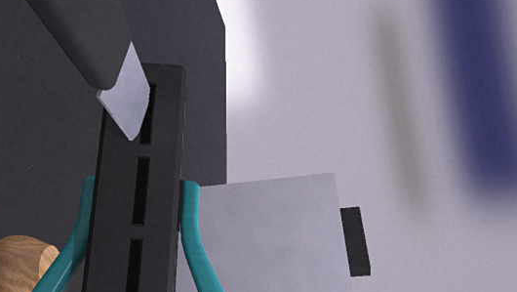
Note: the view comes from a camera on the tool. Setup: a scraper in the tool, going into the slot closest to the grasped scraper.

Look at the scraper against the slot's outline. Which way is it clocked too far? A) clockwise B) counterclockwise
A
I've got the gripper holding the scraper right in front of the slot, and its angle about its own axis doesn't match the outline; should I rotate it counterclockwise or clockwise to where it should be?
Rotate it 13° counterclockwise.
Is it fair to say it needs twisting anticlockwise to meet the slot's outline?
Yes
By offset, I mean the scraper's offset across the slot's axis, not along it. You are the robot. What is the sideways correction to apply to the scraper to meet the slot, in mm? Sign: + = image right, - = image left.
+2 mm
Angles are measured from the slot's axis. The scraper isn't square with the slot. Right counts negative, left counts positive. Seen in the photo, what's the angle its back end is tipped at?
4°
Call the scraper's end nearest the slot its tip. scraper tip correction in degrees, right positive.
-4
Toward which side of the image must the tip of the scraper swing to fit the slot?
Left
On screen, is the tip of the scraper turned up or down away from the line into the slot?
down
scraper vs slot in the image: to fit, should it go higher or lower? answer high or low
high
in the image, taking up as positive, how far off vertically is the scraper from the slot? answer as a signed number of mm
-2 mm
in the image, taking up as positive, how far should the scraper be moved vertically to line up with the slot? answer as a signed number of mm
+2 mm
